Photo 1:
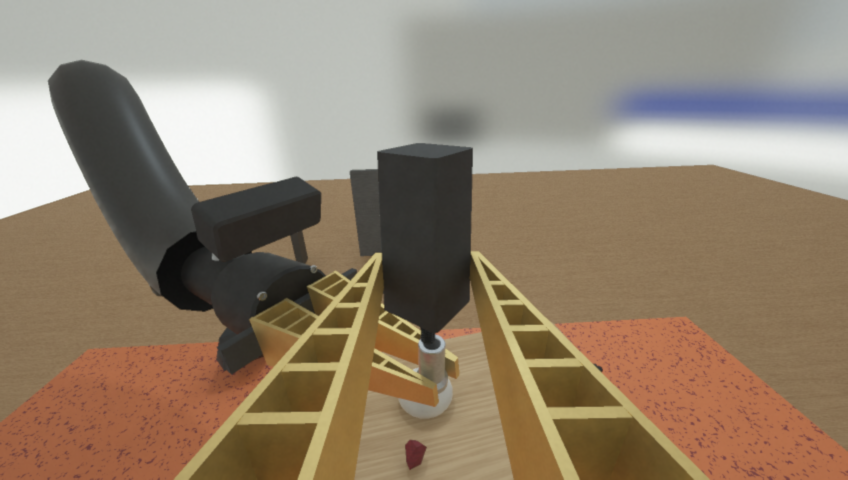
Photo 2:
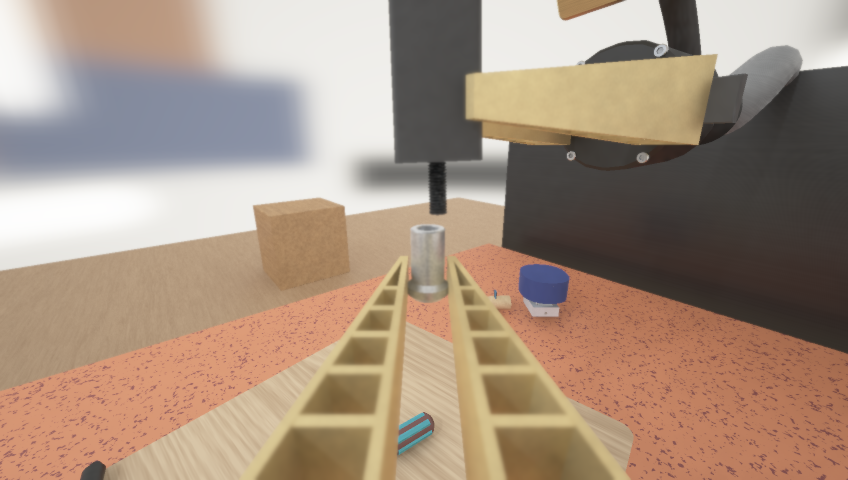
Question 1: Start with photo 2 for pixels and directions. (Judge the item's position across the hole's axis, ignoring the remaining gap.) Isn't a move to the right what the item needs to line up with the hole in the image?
No
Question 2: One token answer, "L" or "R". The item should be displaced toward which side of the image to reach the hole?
L
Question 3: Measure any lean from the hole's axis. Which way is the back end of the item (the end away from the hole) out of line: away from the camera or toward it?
Toward it
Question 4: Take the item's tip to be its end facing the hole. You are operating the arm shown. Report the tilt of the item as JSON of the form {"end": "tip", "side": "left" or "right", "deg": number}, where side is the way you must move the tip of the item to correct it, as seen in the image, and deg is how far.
{"end": "tip", "side": "left", "deg": 2}
